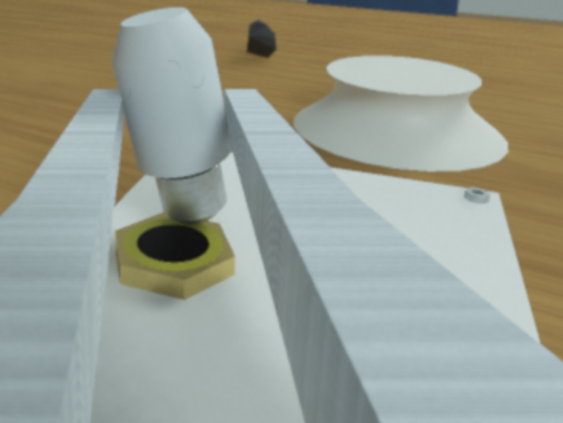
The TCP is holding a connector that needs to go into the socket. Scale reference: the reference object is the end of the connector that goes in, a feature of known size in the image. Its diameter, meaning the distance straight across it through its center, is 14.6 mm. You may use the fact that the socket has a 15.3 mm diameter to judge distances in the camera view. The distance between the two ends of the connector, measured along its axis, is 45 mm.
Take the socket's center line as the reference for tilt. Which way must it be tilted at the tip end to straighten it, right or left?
left
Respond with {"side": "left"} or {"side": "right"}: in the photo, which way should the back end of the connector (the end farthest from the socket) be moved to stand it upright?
{"side": "right"}
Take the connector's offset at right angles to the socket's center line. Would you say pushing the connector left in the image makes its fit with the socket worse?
No
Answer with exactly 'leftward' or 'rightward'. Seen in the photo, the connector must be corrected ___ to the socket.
leftward
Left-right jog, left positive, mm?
5.0 mm
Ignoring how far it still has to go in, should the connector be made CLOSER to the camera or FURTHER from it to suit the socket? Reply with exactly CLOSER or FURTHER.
CLOSER
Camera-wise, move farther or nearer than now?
Nearer
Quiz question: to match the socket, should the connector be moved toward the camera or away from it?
Toward it
